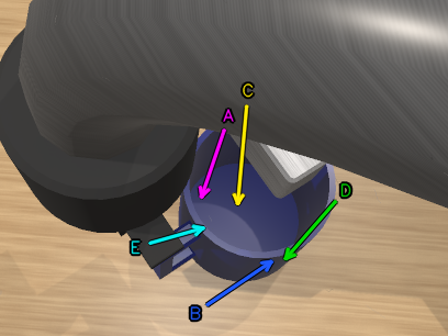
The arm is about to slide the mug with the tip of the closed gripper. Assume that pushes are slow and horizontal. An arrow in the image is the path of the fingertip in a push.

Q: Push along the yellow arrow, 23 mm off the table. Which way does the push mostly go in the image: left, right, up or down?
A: down

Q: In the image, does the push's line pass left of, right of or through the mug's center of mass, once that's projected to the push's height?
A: Through it

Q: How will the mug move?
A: It slides along with almost no turn.
